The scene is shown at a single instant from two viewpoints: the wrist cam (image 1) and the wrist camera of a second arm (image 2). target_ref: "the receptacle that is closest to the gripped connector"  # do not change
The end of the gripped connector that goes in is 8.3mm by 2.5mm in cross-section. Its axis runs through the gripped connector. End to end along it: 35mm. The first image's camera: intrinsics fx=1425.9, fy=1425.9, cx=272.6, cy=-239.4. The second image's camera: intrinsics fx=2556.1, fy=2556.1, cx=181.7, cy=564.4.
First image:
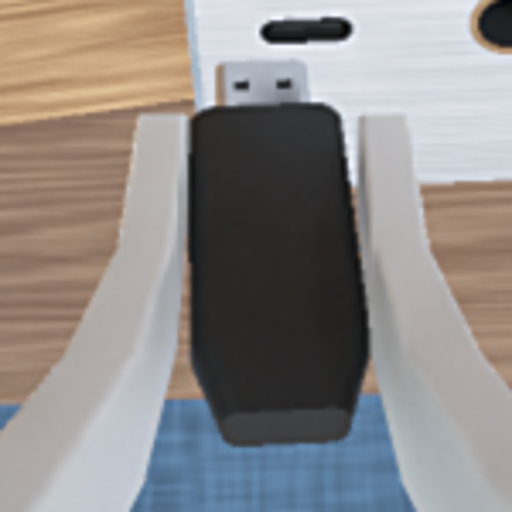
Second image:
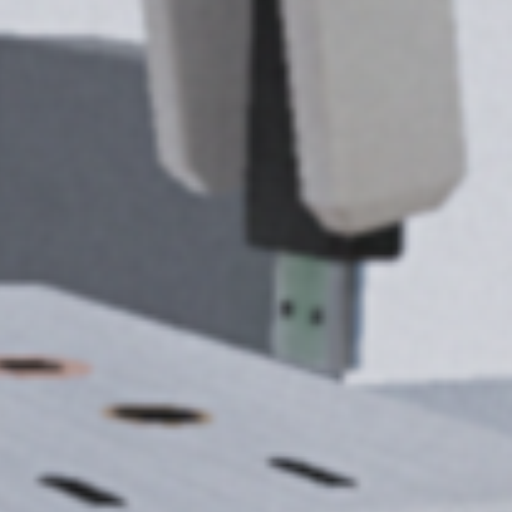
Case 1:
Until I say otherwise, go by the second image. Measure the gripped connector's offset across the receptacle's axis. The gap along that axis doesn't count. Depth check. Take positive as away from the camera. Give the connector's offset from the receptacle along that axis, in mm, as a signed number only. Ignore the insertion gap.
-5

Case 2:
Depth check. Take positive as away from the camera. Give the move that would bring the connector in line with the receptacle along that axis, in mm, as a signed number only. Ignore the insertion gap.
+5

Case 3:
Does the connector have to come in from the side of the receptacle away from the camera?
No
